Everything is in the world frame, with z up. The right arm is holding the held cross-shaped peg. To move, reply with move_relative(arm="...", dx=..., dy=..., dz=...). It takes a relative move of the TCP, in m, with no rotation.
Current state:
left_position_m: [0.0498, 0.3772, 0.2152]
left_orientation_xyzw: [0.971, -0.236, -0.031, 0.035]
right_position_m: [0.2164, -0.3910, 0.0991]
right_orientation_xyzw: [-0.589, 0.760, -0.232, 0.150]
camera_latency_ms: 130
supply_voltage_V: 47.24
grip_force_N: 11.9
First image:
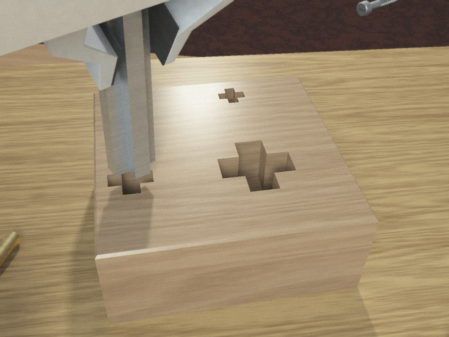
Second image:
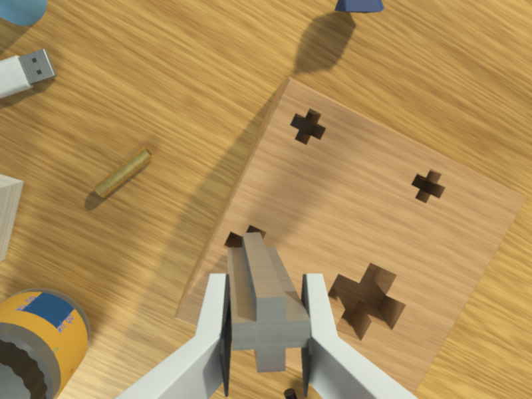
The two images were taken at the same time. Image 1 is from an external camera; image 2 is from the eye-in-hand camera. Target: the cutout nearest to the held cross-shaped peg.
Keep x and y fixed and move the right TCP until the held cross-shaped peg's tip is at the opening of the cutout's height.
move_relative(arm="right", dx=0.0000, dy=0.0000, dz=-0.0074)
